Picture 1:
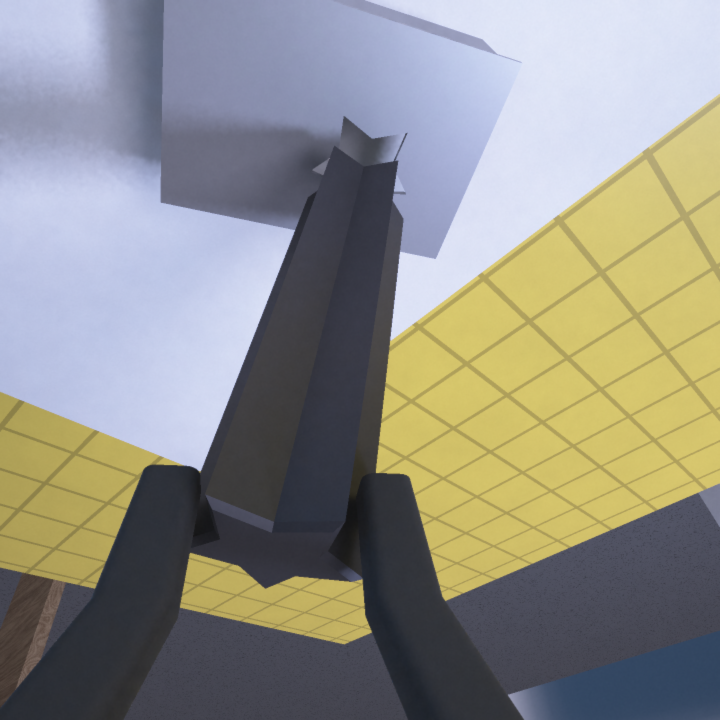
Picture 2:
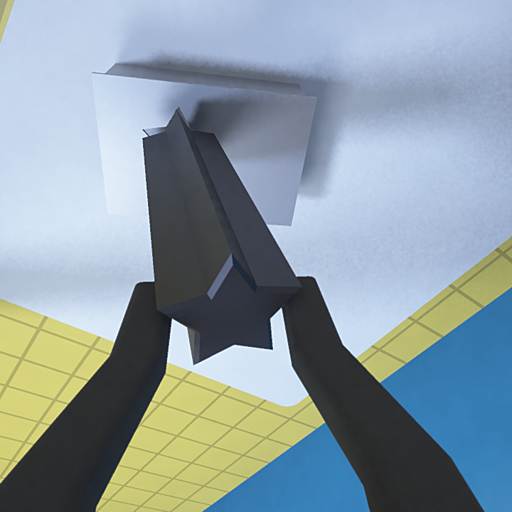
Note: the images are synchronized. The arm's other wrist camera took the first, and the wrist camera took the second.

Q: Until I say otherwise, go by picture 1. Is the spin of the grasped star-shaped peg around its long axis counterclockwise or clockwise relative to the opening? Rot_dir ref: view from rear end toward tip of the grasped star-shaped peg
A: counterclockwise
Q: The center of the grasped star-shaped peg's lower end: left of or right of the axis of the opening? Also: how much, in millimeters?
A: left, 3.1 mm
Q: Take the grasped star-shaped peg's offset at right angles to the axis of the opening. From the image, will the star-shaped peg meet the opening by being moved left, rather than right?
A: No
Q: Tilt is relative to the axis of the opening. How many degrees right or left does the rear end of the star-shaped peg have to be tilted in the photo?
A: 11° right.
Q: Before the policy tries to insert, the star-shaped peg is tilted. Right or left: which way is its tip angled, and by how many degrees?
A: Right, 11 degrees
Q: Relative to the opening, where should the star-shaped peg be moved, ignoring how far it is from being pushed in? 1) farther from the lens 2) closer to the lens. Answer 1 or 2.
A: 2
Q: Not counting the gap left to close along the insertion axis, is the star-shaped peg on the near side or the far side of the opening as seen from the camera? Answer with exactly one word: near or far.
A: far
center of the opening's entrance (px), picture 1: [363, 167]
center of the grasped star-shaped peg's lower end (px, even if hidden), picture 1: [359, 192]
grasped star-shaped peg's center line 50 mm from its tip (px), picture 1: [338, 277]
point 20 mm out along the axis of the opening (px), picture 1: [368, 193]
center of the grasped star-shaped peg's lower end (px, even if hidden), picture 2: [179, 146]
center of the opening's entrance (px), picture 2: [178, 144]
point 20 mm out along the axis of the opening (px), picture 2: [174, 159]
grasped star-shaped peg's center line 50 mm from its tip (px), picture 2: [192, 186]
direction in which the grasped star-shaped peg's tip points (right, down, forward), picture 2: [-0.26, -0.54, 0.80]
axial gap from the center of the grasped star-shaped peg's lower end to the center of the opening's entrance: 12.3 mm
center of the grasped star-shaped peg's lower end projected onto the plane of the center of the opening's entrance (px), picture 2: [181, 137]
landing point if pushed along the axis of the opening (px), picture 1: [356, 176]
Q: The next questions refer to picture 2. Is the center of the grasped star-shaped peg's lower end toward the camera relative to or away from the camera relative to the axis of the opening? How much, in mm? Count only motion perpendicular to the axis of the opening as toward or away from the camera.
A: toward, 4.0 mm
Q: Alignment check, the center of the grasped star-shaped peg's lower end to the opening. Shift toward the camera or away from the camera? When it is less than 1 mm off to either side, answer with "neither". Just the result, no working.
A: away
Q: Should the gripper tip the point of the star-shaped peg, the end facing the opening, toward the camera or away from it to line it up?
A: Toward the camera
